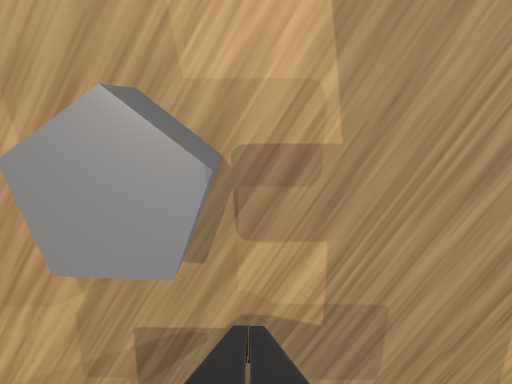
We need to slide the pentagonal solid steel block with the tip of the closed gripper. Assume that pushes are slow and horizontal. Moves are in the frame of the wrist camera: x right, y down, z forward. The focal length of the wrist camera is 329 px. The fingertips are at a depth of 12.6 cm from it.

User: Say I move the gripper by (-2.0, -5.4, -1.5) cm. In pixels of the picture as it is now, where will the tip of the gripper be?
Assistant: (188, 188)

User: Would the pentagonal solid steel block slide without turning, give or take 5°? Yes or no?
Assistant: No
